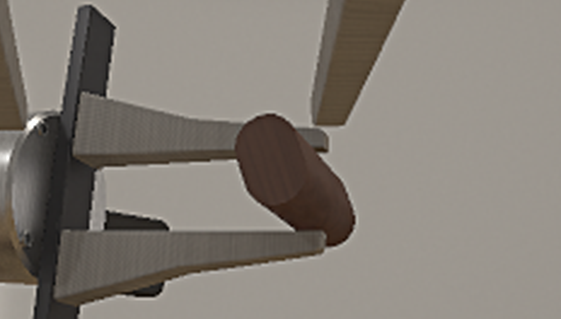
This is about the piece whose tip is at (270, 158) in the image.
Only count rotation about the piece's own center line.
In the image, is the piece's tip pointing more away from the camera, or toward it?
toward

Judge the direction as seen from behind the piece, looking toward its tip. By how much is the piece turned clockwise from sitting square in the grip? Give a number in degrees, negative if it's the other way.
+21

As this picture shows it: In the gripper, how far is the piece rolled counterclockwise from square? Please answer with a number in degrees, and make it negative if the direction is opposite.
+21
